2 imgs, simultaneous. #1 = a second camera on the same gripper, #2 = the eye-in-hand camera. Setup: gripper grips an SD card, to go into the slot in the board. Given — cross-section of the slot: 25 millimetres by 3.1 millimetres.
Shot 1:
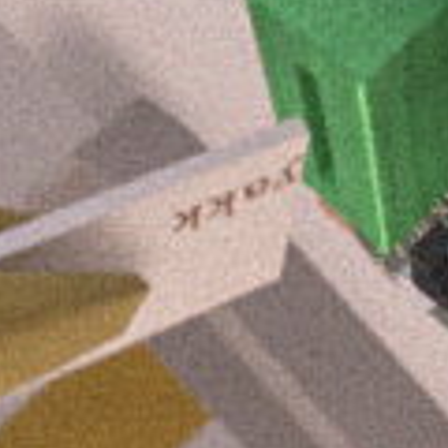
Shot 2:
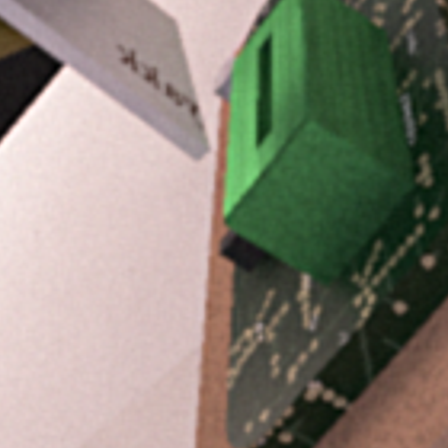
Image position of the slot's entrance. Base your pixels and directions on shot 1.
x=318, y=132
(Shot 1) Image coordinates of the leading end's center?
x=289, y=200
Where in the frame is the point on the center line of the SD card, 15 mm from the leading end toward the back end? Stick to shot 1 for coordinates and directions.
x=150, y=259
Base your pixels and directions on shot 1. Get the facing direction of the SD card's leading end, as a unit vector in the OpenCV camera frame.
[0.85, -0.36, 0.39]
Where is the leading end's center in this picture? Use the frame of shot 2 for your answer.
x=187, y=87
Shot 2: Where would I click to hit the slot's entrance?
x=264, y=86
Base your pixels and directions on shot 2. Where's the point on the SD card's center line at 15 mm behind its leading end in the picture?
x=96, y=17
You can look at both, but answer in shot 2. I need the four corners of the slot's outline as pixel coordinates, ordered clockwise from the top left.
x=272, y=30, x=272, y=130, x=255, y=151, x=257, y=49
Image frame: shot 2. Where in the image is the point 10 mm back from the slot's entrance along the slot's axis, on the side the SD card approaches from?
x=193, y=41
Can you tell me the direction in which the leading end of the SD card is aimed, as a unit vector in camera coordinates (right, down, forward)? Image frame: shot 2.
[0.63, 0.59, 0.51]
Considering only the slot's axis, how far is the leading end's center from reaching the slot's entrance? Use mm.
7.9 mm
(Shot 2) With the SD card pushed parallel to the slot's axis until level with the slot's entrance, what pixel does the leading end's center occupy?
x=243, y=123
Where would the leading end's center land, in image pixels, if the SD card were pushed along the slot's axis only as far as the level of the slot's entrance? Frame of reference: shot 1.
x=346, y=146
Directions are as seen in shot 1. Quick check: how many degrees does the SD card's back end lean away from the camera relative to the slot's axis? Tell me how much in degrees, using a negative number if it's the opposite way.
-10.2
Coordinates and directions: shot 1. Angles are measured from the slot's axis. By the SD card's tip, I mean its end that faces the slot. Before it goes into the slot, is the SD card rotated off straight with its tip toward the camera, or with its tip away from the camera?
It's rotated with its tip away from the camera.
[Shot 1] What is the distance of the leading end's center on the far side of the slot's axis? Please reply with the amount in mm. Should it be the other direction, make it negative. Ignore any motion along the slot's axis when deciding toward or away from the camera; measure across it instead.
-3.9
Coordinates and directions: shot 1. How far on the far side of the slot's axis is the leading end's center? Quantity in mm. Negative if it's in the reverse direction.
-3.9
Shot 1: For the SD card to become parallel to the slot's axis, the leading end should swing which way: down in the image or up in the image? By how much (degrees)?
up, 18.9°
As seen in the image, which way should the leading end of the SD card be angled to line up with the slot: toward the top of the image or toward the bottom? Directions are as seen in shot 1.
top
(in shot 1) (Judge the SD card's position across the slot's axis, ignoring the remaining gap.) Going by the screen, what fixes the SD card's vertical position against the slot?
Bring it higher
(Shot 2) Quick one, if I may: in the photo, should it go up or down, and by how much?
Up, 4.8 mm
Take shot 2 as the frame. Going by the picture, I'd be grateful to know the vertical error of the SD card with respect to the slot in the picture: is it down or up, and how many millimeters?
Down, 4.8 mm
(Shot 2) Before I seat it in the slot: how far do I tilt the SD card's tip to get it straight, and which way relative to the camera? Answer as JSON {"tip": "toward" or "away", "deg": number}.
{"tip": "toward", "deg": 20.8}
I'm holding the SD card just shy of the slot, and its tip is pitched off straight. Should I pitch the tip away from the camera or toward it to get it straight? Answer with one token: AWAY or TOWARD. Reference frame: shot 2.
TOWARD
